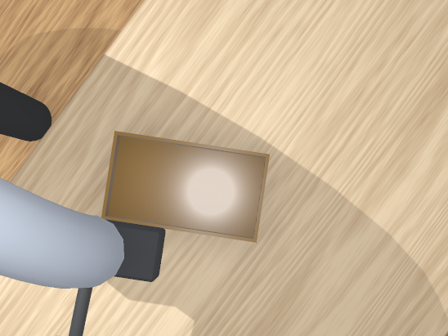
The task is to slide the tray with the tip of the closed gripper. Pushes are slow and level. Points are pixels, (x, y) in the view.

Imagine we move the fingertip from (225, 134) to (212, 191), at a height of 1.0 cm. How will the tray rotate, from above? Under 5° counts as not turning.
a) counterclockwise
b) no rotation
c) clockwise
c
